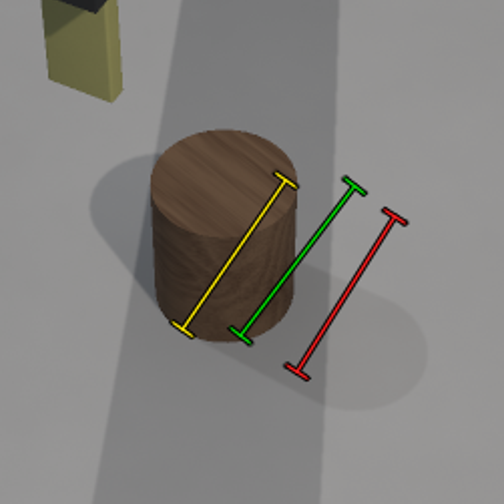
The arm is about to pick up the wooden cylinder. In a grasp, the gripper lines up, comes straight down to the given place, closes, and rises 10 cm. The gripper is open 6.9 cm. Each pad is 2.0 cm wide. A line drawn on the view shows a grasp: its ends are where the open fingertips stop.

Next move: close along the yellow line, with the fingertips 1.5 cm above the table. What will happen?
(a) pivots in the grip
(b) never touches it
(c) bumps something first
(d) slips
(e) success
e
